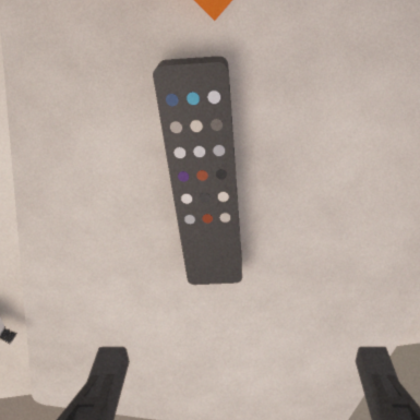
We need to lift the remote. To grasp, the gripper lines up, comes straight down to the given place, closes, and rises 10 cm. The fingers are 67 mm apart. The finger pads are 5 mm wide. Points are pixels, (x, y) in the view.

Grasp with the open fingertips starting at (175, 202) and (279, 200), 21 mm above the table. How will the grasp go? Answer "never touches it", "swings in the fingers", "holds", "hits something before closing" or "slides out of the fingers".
never touches it
